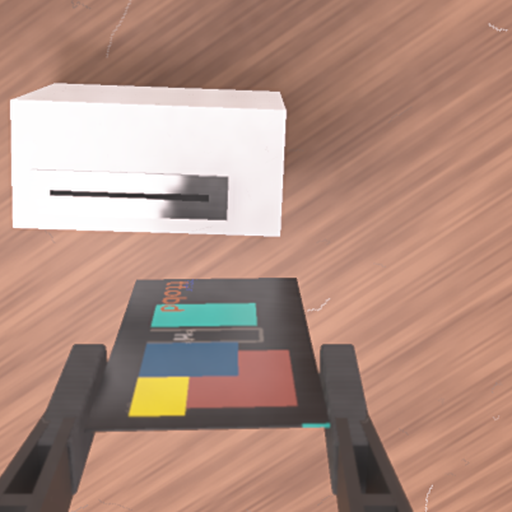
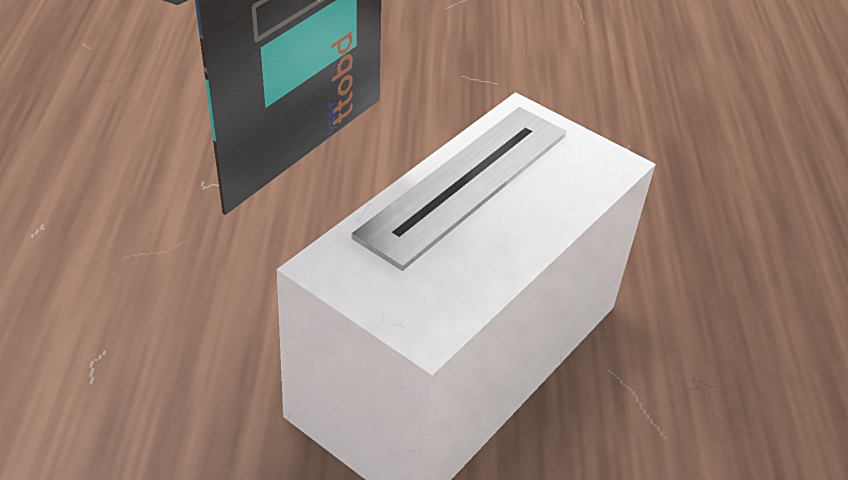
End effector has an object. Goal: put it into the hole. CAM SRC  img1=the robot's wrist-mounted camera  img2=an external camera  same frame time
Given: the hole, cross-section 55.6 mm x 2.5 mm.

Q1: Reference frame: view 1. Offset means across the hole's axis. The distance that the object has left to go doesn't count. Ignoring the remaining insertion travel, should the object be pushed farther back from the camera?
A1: No.
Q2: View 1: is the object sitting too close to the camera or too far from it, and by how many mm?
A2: too far from the camera, 14.1 mm
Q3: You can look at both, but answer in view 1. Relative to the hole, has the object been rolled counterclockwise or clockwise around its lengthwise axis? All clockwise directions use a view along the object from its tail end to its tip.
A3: counterclockwise
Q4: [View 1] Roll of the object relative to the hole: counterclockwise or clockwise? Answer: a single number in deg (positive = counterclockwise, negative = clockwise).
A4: 2
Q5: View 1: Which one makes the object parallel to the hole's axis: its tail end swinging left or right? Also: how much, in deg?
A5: 2° left
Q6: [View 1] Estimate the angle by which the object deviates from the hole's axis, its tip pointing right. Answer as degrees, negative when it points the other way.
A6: -2
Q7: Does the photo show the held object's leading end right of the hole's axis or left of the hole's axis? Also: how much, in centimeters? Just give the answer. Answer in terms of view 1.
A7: 3.78 cm right
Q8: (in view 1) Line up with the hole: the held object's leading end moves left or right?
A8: left
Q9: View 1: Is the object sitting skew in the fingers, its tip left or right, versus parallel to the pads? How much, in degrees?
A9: 2° left
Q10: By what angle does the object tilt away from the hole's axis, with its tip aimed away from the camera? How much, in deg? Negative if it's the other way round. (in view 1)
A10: 0
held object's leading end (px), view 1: (216, 279)
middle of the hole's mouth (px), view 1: (129, 195)
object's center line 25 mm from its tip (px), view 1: (215, 310)
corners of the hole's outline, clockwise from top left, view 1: (49, 189), (208, 194), (208, 201), (49, 196)
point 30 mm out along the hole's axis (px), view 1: (112, 220)
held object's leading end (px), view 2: (306, 153)
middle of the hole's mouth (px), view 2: (466, 178)
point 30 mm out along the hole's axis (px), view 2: (479, 80)
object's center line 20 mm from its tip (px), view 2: (302, 83)
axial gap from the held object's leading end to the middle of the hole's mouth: 1.31 cm
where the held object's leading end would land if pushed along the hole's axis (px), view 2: (306, 195)
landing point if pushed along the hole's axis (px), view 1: (218, 265)
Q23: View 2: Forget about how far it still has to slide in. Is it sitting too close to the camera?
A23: Yes
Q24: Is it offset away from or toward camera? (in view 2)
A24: Toward
